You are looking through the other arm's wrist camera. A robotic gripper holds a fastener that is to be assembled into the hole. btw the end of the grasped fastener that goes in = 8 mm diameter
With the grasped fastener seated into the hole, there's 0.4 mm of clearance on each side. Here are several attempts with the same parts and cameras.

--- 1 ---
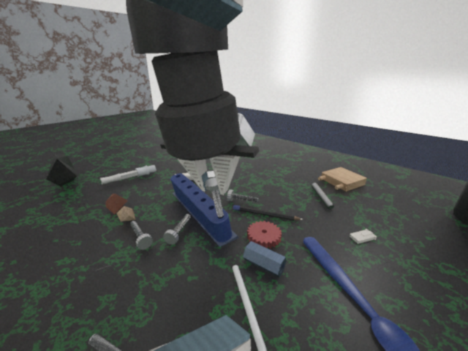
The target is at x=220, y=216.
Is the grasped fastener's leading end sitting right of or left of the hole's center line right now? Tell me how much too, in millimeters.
0.0 mm
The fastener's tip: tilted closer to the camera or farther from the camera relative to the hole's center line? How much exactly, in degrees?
0.0°
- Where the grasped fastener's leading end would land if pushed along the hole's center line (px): x=220, y=216
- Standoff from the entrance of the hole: 2.0 mm

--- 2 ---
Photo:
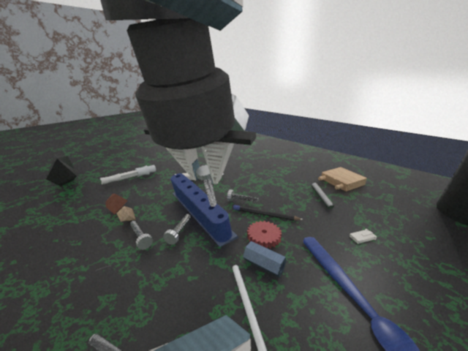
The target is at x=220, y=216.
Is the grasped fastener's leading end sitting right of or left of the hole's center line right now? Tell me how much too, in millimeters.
5.4 mm left
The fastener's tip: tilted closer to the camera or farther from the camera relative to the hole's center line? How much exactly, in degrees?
6.0° farther
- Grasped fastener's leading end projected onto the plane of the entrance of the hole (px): x=217, y=220
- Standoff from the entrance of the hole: 26.1 mm

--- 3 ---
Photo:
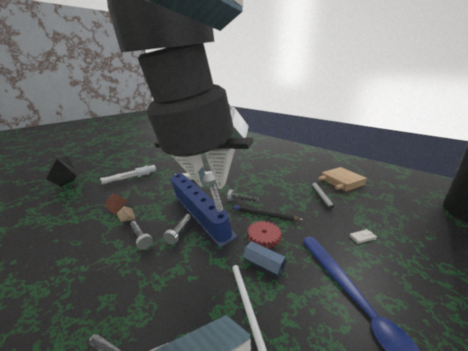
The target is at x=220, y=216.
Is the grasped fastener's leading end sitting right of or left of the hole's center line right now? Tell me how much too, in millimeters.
1.2 mm right
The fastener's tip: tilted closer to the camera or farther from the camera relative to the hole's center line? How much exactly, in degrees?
0.6° farther
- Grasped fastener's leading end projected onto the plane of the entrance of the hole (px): x=221, y=213
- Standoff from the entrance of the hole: 7.5 mm

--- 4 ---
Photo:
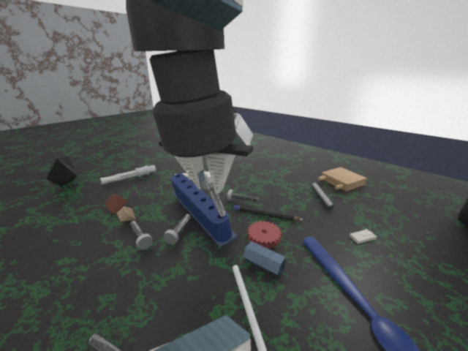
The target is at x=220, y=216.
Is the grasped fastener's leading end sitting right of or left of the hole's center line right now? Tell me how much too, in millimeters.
3.7 mm right
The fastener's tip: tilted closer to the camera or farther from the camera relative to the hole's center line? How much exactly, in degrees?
8.2° closer
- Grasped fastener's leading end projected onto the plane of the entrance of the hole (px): x=223, y=217
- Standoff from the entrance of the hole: 4.0 mm
